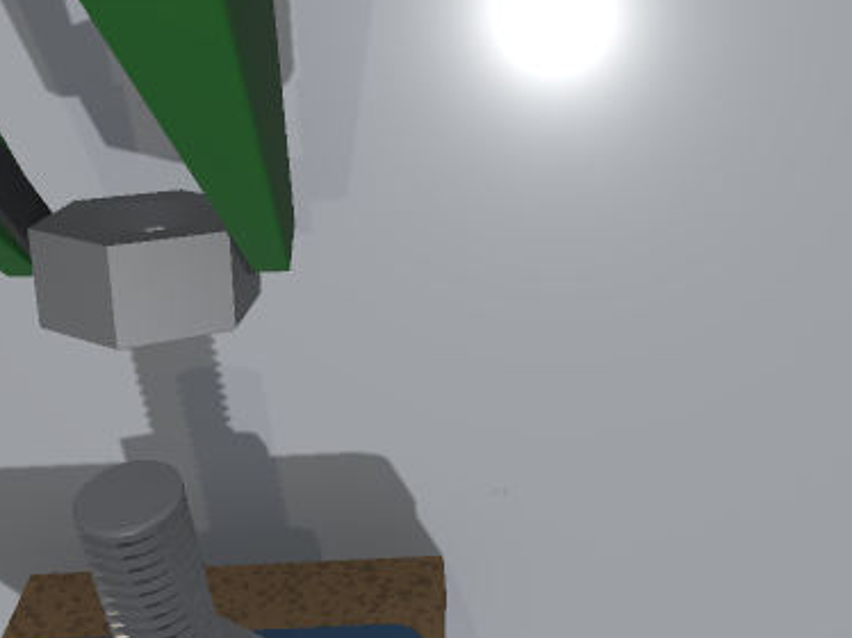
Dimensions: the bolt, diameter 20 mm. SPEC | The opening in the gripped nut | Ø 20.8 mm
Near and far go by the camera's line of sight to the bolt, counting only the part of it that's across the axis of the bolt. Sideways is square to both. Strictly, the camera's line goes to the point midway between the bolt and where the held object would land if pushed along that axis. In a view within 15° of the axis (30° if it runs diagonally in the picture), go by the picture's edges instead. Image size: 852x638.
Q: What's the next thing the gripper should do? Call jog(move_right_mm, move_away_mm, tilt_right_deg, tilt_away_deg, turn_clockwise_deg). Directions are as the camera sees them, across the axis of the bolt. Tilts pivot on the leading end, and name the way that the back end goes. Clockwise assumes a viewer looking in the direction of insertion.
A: jog(-12.1, -4.7, -8, -12, 0)

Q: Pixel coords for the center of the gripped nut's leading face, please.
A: x=156, y=310

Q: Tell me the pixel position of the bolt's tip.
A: x=127, y=493

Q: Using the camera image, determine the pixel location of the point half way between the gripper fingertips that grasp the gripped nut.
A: x=156, y=253

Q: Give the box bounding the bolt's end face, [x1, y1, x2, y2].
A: [75, 459, 178, 530]

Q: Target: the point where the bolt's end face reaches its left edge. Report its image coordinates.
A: x=75, y=510

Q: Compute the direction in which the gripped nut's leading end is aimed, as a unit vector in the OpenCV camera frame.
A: [-0.01, 0.96, 0.29]

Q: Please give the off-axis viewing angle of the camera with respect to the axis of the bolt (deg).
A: 50 degrees

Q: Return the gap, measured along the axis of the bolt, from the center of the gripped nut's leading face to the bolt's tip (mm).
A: 33.4 mm

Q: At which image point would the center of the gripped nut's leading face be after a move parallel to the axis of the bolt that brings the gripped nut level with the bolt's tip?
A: x=190, y=457

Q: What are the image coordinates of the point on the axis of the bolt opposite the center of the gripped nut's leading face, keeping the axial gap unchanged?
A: x=85, y=343

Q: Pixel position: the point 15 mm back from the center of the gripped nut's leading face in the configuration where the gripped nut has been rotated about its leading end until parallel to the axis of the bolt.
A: x=138, y=234

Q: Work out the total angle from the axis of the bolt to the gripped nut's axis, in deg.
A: 14 degrees
